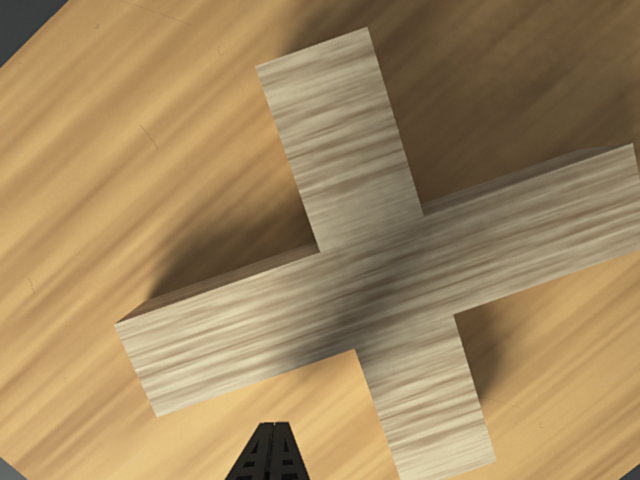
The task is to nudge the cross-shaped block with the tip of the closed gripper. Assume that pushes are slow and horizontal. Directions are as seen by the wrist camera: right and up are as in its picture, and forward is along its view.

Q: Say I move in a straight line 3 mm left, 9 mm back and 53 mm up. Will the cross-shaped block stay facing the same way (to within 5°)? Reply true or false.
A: false

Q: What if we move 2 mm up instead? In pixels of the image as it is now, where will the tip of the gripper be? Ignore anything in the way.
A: (274, 430)
